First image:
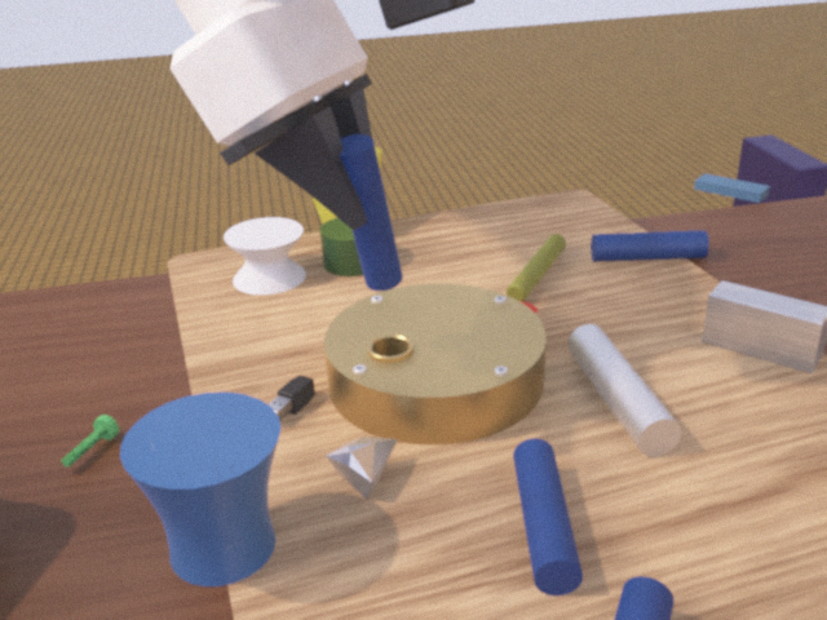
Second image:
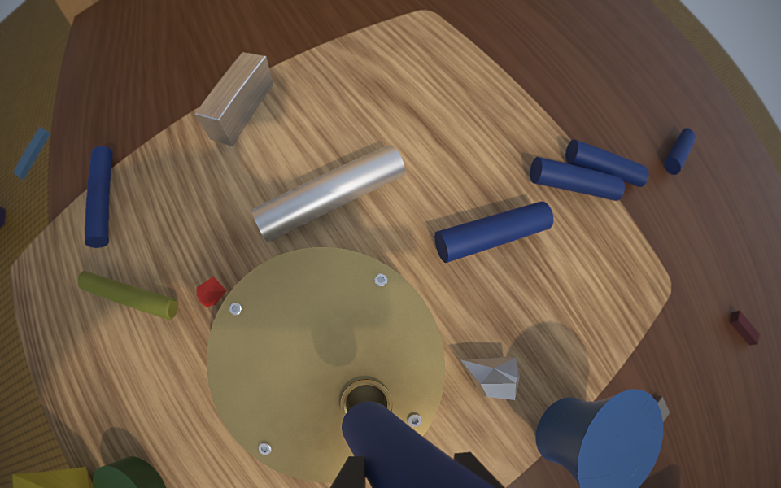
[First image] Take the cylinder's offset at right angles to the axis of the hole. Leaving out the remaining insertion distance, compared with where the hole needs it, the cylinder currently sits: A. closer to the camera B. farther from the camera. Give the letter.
B

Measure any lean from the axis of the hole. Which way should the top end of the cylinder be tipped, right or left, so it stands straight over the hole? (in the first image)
It should be tipped right.

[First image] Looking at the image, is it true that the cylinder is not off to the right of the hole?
Yes

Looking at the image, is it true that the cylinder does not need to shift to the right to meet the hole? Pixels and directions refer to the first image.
No

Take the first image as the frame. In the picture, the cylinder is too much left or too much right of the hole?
Too much left

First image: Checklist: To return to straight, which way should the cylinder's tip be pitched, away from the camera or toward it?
The tip should be pitched 10° toward the camera.
